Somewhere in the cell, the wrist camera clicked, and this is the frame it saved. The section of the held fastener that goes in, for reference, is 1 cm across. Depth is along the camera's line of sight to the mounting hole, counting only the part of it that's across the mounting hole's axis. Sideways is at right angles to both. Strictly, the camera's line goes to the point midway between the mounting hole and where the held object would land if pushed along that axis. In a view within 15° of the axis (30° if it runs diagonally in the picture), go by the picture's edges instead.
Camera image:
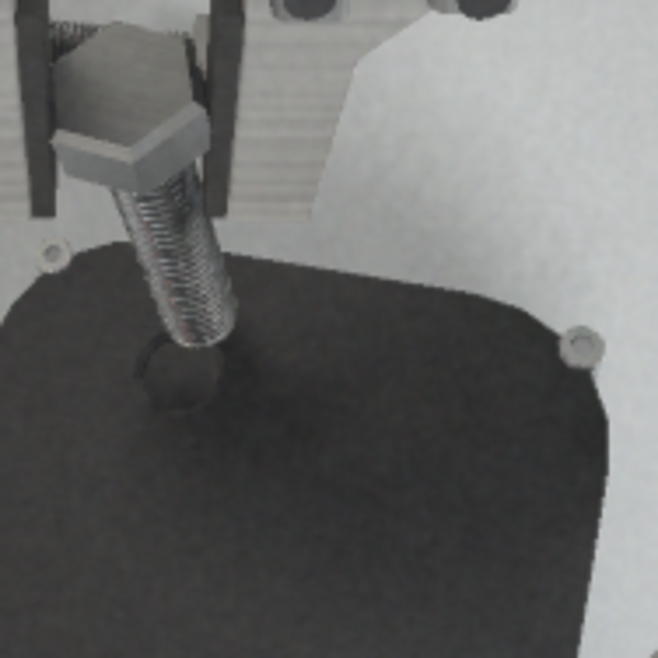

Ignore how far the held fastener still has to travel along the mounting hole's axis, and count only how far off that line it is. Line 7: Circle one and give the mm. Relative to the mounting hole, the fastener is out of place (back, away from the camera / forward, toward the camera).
Back, away from the camera, 3 mm
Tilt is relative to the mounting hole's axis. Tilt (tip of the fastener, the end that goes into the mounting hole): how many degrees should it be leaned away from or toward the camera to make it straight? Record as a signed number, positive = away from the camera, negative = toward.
2°
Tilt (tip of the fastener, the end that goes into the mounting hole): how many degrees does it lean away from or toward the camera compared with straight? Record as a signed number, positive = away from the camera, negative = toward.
-2°
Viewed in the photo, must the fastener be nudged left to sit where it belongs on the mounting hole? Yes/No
Yes
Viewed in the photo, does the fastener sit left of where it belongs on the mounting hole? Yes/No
No
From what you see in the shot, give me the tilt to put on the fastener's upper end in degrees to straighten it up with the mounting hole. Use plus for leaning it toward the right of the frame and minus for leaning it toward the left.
-4°
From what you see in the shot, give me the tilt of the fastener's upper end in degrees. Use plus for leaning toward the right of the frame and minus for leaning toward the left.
4°
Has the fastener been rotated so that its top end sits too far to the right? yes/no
yes
